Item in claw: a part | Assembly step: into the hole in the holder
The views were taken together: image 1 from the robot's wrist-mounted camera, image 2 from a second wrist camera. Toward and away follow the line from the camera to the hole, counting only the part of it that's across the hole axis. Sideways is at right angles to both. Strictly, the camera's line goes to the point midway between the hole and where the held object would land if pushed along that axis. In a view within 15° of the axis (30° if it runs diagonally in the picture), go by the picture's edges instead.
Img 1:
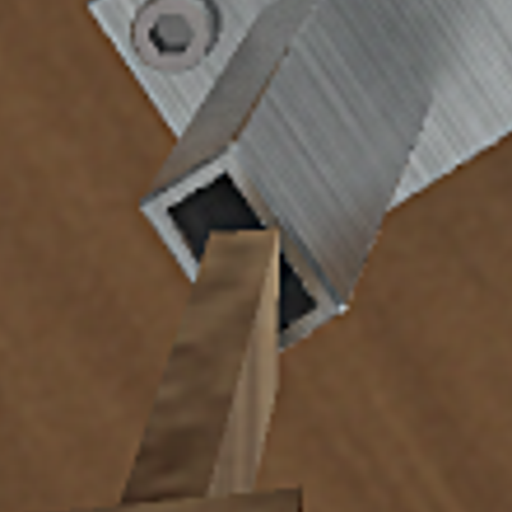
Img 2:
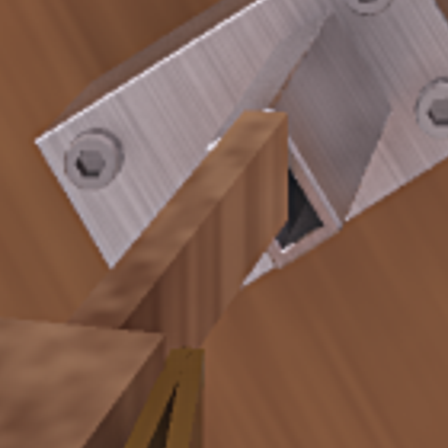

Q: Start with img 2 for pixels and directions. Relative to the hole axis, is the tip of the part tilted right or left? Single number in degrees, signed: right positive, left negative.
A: 5
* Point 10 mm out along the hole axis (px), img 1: (198, 340)
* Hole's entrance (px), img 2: (273, 189)

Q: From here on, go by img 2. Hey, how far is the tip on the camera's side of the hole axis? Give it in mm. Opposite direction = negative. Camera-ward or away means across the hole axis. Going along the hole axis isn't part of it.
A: 2.5
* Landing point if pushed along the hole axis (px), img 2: (269, 158)

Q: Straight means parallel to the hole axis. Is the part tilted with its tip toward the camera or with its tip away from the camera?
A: It's tilted 8° with its tip toward the camera.
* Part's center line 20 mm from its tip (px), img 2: (182, 275)
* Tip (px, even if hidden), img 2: (267, 162)
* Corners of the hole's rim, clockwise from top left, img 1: (165, 211), (226, 173), (315, 306), (256, 344)
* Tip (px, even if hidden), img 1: (244, 309)
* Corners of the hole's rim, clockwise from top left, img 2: (224, 154), (265, 129), (322, 225), (281, 250)
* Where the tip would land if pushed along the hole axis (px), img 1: (247, 302)
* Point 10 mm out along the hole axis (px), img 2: (248, 235)
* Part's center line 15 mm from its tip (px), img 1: (213, 418)
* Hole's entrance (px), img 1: (241, 259)

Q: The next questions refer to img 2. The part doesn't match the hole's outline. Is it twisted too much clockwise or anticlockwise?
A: clockwise

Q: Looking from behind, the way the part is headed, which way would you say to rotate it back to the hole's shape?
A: Counterclockwise.
